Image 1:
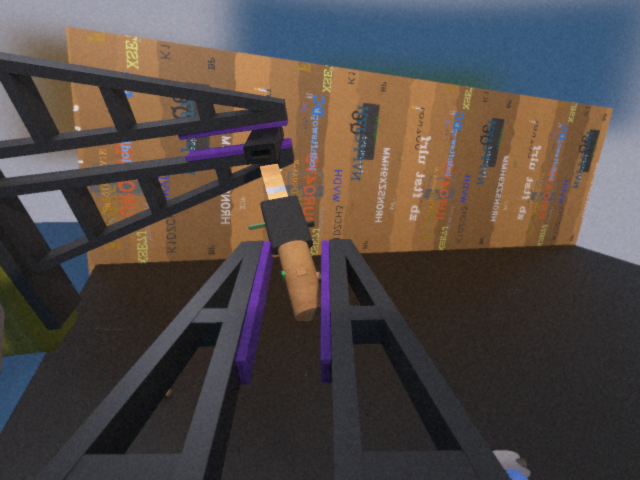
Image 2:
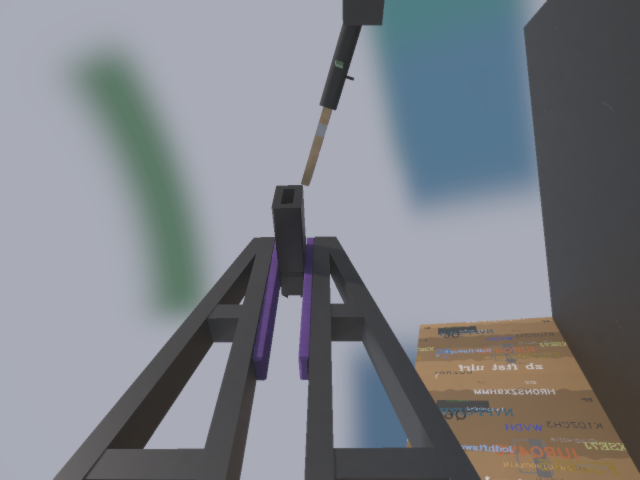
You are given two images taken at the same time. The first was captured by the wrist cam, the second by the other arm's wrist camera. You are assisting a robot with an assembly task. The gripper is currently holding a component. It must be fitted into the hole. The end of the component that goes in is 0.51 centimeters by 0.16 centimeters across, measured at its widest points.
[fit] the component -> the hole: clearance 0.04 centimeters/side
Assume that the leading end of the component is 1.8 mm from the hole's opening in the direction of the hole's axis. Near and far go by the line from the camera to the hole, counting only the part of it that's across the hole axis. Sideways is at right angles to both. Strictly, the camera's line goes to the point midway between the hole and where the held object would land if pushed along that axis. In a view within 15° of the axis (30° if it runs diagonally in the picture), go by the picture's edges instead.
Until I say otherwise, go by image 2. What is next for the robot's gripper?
Swing the component's back end 19° left and 13° towards the camera, pivoting on its tip. Turn it 5° counterclockwise, as seen from its back end. Move the component 3.7 mm left and 1.8 mm towards the camera. Then push it straight in.
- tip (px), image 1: [269, 167]
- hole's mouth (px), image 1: [260, 154]
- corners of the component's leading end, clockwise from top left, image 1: [259, 166], [277, 163], [278, 168], [260, 170]
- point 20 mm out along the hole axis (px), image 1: [248, 183]
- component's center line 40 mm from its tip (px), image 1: [302, 279]
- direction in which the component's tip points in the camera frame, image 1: [-0.27, -0.74, 0.62]
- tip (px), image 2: [305, 182]
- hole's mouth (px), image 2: [287, 196]
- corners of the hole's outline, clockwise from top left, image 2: [283, 189], [294, 188], [292, 203], [280, 203]
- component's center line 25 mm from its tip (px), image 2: [346, 48]
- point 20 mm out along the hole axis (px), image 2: [279, 90]
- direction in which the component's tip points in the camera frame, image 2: [-0.30, 0.89, 0.35]
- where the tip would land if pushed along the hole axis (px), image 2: [306, 190]
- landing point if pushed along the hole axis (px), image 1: [269, 164]
